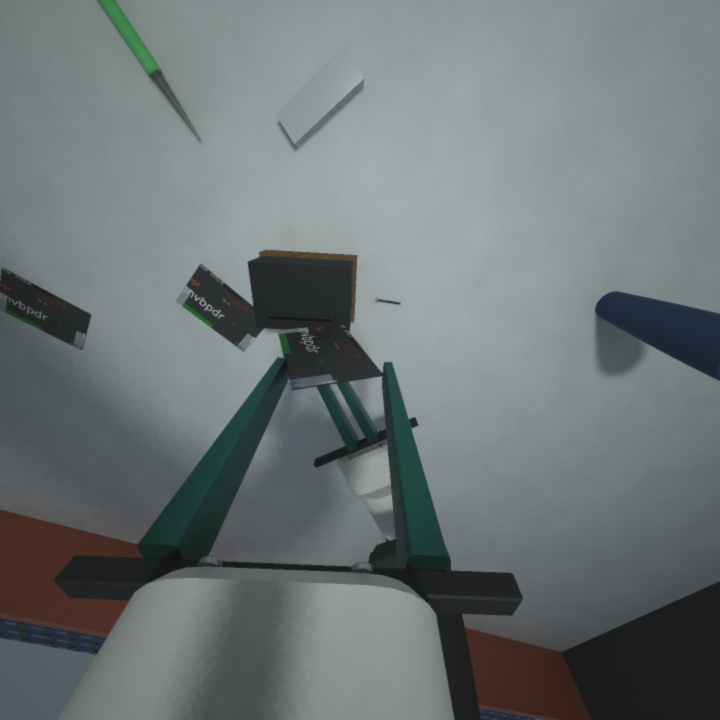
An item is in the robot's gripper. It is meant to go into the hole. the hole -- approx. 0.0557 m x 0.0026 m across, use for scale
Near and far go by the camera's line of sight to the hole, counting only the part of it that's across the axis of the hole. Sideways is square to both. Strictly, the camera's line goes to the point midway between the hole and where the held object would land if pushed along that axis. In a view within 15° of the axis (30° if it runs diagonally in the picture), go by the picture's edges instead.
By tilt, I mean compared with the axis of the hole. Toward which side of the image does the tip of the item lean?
Left
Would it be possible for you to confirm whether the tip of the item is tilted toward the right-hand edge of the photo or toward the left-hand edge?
It is tilted toward the left-hand edge.
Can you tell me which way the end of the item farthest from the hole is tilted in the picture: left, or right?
Right
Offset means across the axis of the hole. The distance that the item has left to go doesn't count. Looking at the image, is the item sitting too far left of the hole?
No
